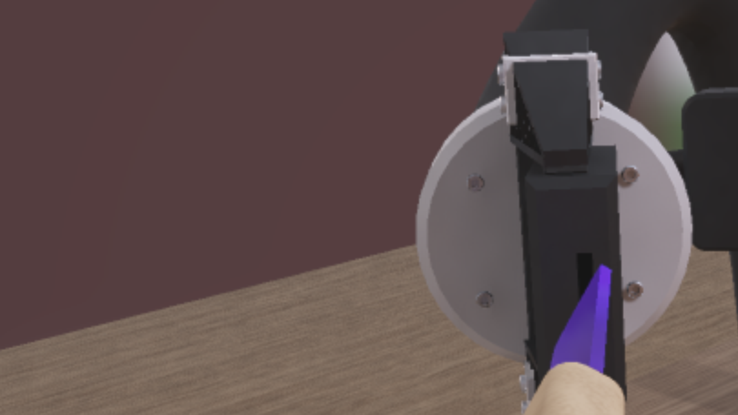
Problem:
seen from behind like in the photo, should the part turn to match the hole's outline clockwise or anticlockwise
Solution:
anticlockwise
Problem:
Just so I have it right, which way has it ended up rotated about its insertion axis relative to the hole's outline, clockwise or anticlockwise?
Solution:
Clockwise
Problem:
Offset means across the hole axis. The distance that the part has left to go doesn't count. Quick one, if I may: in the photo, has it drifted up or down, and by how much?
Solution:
Up, 3.6 mm
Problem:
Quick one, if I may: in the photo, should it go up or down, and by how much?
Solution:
Down, 3.6 mm
